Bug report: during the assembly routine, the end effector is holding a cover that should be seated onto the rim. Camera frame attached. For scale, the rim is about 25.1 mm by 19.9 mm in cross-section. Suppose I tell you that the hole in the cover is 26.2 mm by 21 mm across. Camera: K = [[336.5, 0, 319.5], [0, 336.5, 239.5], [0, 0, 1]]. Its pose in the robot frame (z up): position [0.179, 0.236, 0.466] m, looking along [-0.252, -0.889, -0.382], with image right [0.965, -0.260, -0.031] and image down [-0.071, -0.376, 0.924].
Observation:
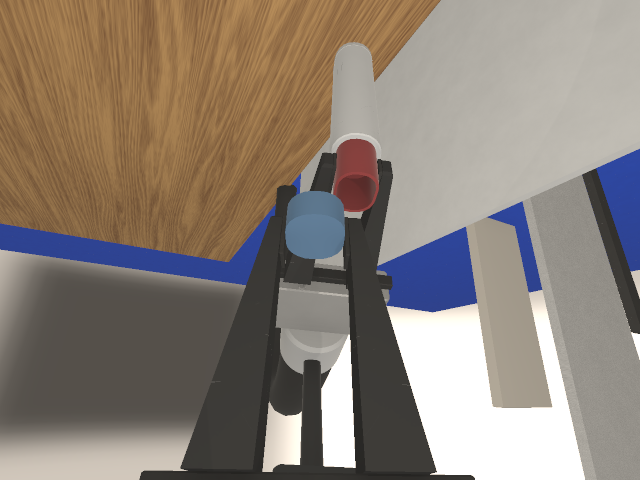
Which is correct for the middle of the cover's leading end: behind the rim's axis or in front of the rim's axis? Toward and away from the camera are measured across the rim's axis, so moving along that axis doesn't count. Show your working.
Leading end at [315, 215], rim at [355, 193]
Gap along the axis ≈ 12.4 mm
Pushed straight on, it lands at [317, 195]
Its miss has a component of 3.2 px away from the viewer
Scale that way ≈ 1.58 px/mm
Offset = 3.2 / 1.58 = 2.0 mm
Answer: behind

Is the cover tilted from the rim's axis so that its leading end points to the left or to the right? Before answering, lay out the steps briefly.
Leading end at [315, 215]
10 mm back along its center line: [315, 232]
If it were straight, that would be at [314, 232]
The difference has a component of 0.9 px to the right
At about 2.35 px/mm, that's 0.9 / 2.35 = 0.4 mm
Its rear end leans asin(0.4 / 10) = 2° that way, so its leading end points to the left
Answer: left

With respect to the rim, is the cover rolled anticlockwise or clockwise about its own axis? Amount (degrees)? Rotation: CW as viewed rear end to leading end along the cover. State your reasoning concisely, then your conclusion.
Across its leading end, its midline runs from [287, 214] to [343, 215]
Matched to the rim, that would run from [287, 212] to [343, 217]
So it's rolled about 5° anticlockwise
Answer: 5 degrees anticlockwise

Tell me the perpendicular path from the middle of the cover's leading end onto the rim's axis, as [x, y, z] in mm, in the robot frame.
[17.7, -2.2, -0.4]

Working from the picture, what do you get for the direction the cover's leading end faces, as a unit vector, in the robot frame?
[-0.09, -0.26, -0.96]

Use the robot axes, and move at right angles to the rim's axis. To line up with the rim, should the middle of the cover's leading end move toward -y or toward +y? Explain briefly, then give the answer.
Move to the right ≈ 17.7 mm, along [0.97, -0.23, 0.01]
Move away from the viewer ≈ -2.0 mm, along [-0.22, -0.93, 0.28]
y: 17.7 × -0.23 + -2.0 × -0.93 = -2.2 mm
Answer: -y

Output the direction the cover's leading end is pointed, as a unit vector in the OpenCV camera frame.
[0.01, -0.78, 0.62]

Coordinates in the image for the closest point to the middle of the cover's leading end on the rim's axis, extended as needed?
[355, 212]
